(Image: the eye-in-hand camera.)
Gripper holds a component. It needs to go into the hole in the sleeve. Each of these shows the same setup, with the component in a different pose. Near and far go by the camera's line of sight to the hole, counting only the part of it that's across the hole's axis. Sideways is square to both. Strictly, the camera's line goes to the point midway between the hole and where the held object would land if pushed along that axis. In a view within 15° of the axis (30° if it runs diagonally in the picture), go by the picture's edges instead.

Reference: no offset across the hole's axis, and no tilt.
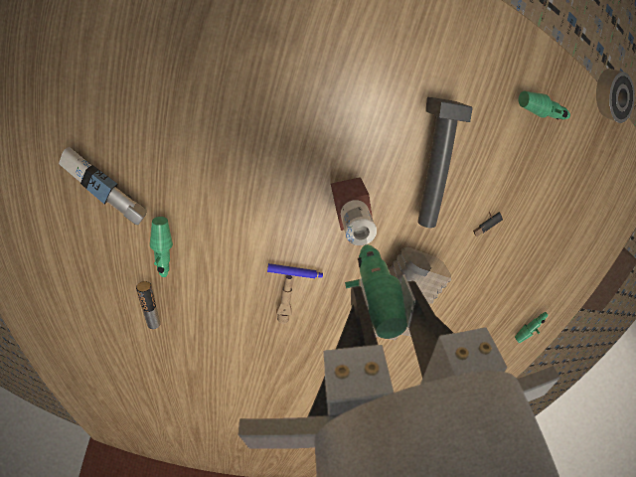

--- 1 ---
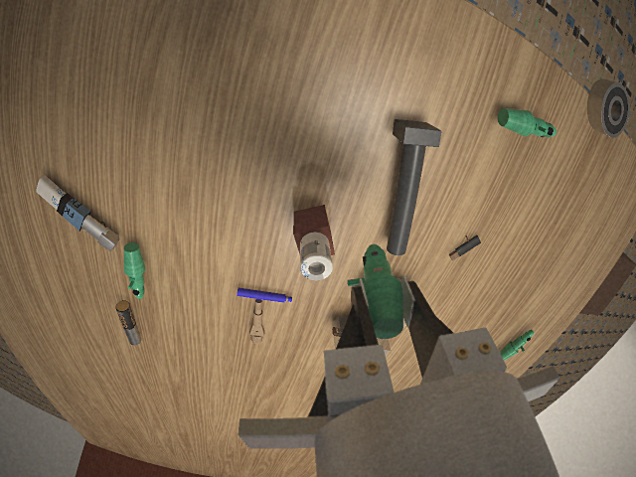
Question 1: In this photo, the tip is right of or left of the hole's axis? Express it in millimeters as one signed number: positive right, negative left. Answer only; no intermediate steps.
30

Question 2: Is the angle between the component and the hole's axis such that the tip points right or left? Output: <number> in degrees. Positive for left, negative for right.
-6
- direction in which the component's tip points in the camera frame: [0.04, -0.56, 0.83]

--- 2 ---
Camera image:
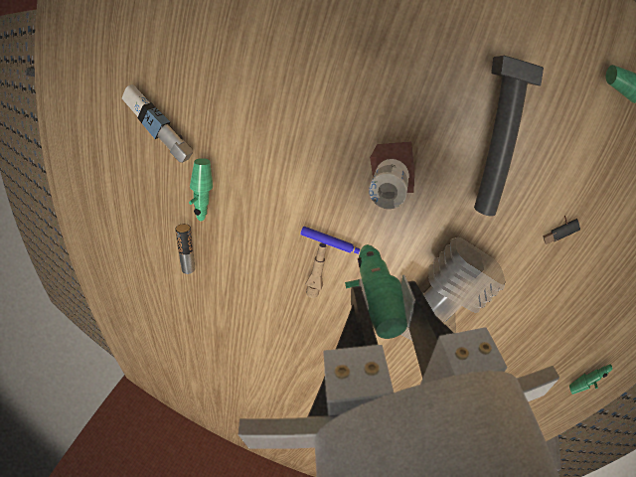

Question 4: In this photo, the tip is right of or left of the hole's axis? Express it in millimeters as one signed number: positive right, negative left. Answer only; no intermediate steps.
-2

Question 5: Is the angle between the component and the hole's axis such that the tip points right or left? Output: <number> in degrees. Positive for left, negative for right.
21
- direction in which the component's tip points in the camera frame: [-0.06, -0.55, 0.84]

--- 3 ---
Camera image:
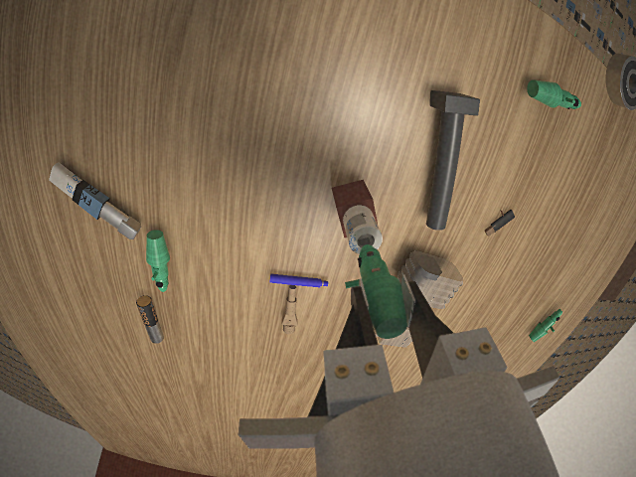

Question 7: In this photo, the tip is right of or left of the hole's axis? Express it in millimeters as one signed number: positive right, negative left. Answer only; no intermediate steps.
-1

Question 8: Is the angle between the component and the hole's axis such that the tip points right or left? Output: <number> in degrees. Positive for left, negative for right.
0
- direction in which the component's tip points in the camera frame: [-0.06, -0.55, 0.84]

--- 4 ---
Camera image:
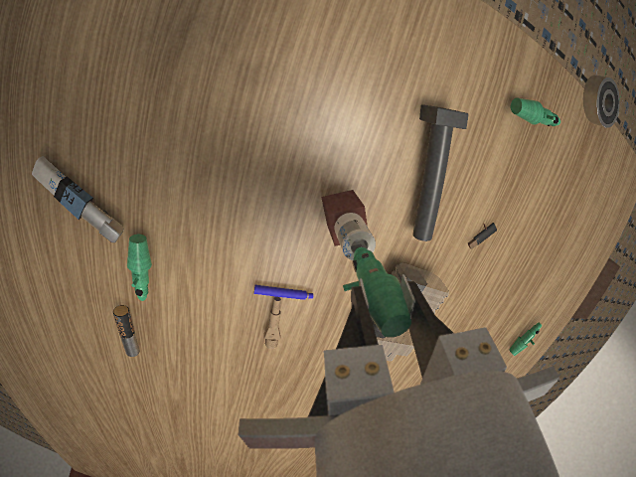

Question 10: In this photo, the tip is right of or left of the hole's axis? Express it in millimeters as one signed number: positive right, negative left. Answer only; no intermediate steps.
-1

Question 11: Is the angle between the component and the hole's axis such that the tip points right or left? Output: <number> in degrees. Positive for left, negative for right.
0
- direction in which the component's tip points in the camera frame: [-0.15, -0.51, 0.85]

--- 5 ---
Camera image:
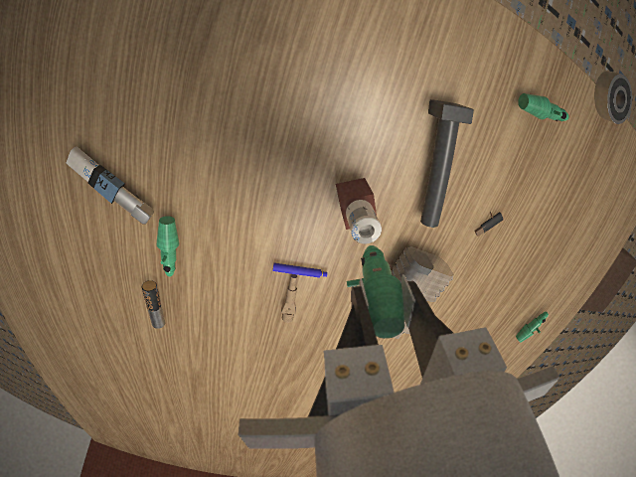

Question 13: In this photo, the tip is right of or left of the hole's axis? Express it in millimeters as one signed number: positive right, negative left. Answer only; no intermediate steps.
-1

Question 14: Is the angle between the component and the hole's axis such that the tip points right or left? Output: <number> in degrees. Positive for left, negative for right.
-4
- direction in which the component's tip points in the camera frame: [0.01, -0.54, 0.84]

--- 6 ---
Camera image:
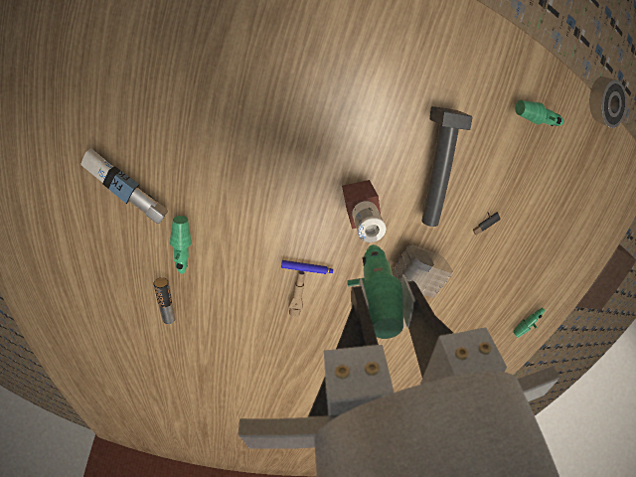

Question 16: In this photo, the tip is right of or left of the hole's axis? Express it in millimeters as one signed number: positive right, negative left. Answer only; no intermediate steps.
-3

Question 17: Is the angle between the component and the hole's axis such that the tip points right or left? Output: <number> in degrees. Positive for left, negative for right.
-5
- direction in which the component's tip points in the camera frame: [0.04, -0.55, 0.84]

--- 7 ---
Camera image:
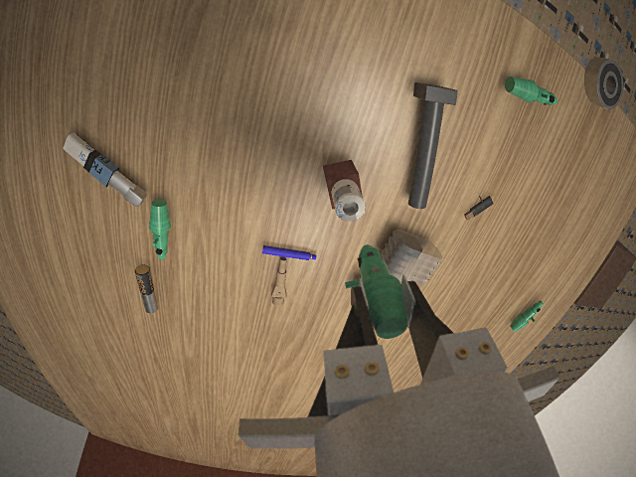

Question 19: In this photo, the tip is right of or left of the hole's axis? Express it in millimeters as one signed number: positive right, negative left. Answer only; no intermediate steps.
1

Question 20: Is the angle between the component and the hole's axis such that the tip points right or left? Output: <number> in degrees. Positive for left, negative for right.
0
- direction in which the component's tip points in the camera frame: [-0.06, -0.55, 0.84]
